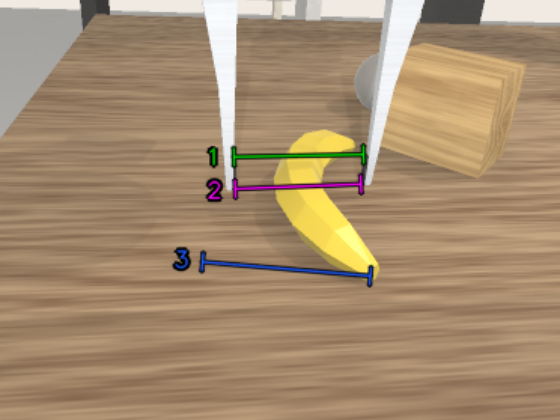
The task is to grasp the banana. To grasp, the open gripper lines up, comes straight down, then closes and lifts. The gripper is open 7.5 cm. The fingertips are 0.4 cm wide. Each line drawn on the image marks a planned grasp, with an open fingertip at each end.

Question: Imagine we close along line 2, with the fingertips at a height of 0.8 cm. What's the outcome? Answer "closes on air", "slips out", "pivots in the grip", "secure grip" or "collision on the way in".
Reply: secure grip
